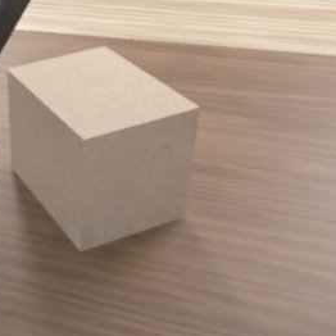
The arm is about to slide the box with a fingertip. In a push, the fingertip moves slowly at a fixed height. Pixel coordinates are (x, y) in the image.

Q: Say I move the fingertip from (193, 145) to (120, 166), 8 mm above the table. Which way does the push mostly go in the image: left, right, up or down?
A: left

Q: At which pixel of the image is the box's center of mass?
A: (93, 140)

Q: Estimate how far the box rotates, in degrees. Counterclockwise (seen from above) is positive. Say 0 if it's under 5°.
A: 0
